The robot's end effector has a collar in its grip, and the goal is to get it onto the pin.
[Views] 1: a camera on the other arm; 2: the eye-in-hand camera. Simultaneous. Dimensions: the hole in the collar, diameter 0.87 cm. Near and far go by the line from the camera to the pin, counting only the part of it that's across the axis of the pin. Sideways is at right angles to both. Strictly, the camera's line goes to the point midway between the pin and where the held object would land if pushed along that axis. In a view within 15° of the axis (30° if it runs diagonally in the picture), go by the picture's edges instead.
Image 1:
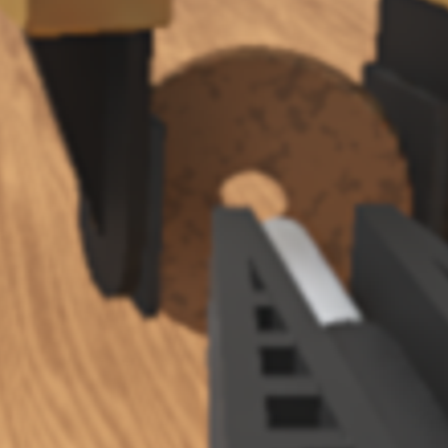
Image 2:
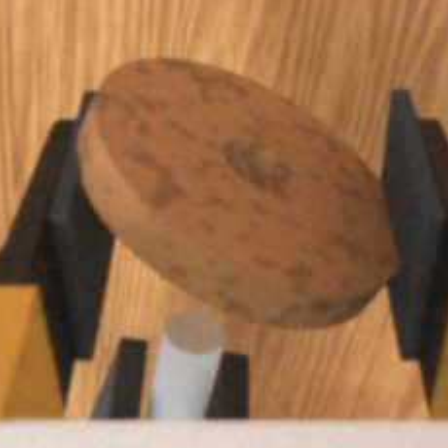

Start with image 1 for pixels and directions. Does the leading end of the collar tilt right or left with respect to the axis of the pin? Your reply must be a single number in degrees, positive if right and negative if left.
-14

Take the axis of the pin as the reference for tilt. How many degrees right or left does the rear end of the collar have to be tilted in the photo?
14° left.

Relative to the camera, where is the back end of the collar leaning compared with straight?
Away from the camera

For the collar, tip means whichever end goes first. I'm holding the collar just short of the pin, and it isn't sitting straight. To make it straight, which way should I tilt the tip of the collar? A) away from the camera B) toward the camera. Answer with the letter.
A

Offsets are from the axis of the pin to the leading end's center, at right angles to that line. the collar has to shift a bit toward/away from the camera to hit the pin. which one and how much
toward, 2 mm

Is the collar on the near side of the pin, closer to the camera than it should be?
No
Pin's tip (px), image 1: x=275, y=251
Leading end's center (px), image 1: x=251, y=205
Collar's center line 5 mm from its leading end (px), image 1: x=255, y=193
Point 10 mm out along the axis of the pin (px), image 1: x=258, y=221
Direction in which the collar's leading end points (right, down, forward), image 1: [-0.27, 0.27, -0.93]
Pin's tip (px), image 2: x=194, y=331
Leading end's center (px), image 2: x=234, y=201
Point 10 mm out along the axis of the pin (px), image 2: x=207, y=275
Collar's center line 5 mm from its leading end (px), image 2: x=254, y=170
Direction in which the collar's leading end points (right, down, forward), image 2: [-0.45, 0.69, 0.57]
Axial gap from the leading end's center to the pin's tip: 21 mm
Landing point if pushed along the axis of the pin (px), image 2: x=205, y=324
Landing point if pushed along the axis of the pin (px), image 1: x=286, y=265
